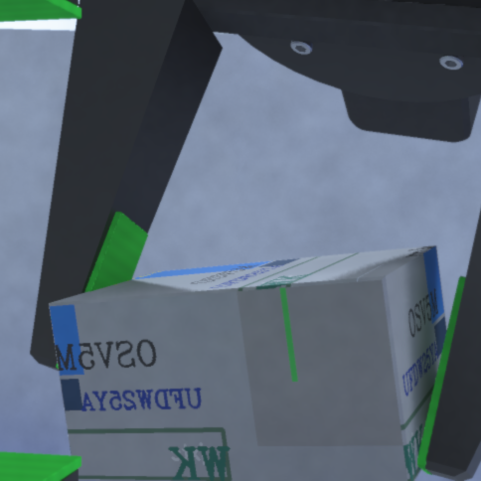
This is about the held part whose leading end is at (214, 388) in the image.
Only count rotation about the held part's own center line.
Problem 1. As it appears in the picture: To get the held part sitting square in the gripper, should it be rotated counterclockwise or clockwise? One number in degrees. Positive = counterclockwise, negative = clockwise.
-15
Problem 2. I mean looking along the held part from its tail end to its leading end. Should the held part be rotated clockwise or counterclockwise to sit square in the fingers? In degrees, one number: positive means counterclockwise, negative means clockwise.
15
